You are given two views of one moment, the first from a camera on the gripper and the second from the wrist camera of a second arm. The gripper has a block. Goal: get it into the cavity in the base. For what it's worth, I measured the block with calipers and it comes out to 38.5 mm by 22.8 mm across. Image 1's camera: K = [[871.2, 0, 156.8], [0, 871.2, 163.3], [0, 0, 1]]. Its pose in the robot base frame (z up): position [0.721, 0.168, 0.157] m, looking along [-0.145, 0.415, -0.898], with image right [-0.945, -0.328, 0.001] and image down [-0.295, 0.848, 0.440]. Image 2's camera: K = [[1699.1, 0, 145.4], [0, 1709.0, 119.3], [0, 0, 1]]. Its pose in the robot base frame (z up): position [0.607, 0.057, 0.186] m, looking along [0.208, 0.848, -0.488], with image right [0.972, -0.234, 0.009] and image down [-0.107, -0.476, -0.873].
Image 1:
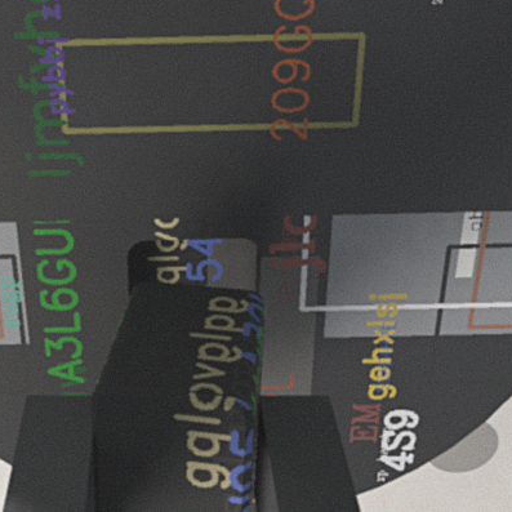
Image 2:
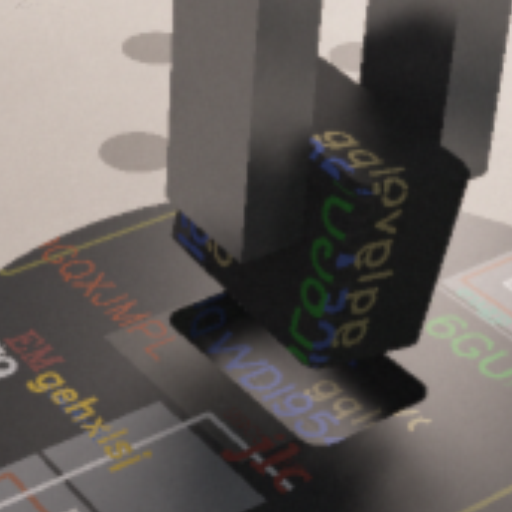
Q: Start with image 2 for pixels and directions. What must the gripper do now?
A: Swing the block's rear end 10° to the left and 3° nearer to the camera, pivoting on its leading end. Shift the block 1 mm to the right and 2 mm nearer to the camera. Then guide it straight in.
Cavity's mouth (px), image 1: (194, 330)
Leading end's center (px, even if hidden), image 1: (196, 377)
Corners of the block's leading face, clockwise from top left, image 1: (138, 281), (260, 293), (250, 466), (139, 453)
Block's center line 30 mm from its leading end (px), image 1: (169, 500)
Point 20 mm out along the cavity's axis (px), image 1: (199, 404)
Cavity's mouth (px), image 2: (294, 354)
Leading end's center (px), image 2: (290, 290)
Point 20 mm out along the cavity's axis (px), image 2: (301, 246)
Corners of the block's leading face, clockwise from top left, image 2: (171, 238), (273, 219), (416, 345), (309, 371)
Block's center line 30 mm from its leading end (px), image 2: (336, 119)
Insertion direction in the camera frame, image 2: [-0.01, 0.87, 0.49]
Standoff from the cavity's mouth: 11 mm
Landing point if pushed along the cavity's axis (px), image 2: (286, 347)
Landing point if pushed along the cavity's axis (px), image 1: (194, 339)

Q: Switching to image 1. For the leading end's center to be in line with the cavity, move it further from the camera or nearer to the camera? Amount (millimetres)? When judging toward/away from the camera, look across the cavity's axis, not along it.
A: Nearer, 2 mm

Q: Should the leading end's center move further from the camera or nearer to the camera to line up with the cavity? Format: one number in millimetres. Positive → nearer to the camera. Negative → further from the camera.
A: 2
